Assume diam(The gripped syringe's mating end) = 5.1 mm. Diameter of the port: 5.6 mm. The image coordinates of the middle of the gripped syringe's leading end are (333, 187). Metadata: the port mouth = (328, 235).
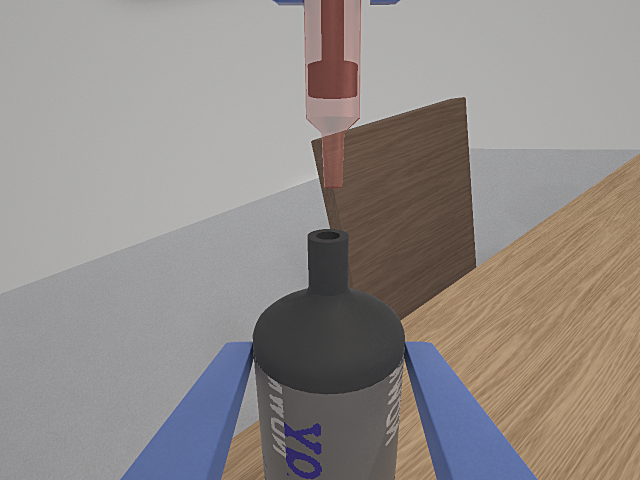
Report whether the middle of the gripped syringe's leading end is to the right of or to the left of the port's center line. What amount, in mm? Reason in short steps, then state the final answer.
Tip at (333, 187), port at (328, 235)
Gap along the axis ≈ 10.6 mm
Pushed straight in, it lands at (333, 231)
Its miss has a component of 5.2 px right
Scale that way ≈ 4.28 px/mm
Offset = 5.2 / 4.28 = 1.2 mm
Answer: 1.2 mm right

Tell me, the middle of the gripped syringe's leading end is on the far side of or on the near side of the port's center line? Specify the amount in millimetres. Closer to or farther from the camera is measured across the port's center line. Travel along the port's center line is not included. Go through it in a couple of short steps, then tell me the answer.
Tip at (333, 187), port at (328, 235)
Gap along the axis ≈ 10.6 mm
Pushed straight in, it lands at (333, 231)
Its miss has a component of 4.2 px to the far side
Scale that way ≈ 1.41 px/mm
Offset = 4.2 / 1.41 = 3.0 mm
Answer: 3.0 mm to the far side

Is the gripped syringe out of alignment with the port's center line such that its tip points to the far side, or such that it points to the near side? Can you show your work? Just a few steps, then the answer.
Tip at (333, 187)
30 mm back along its center line: (332, 44)
If it were straight, that would be at (332, 40)
The difference has a component of 2.6 px to the far side
At about 0.84 px/mm, that's 2.6 / 0.84 = 3.1 mm
Its tail end leans asin(3.1 / 30) = 6° that way, so its tip points to the near side
Answer: Near side
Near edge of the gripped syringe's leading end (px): (333, 188)
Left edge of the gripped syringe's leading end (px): (324, 187)
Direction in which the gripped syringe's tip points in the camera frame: [0.01, 0.97, 0.22]
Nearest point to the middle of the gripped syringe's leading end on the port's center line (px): (327, 190)
